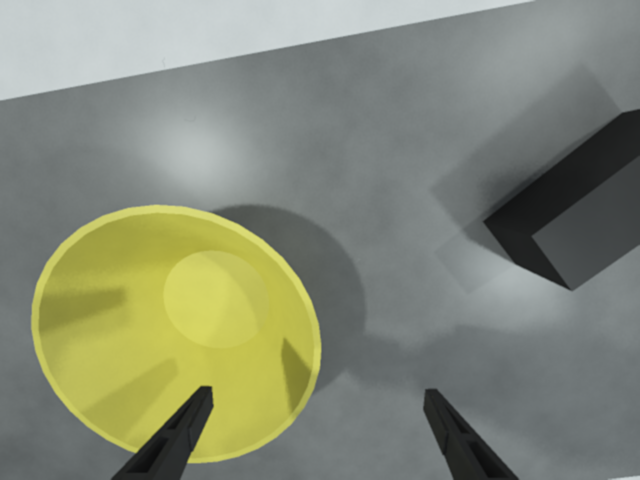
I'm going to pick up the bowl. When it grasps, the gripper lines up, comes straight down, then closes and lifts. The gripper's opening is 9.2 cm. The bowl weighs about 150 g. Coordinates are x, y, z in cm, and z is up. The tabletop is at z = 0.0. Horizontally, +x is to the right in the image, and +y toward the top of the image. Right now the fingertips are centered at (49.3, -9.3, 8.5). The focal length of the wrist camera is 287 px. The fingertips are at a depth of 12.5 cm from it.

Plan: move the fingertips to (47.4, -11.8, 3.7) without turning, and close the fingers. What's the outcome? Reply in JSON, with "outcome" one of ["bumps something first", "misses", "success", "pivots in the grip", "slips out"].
{"outcome": "pivots in the grip"}
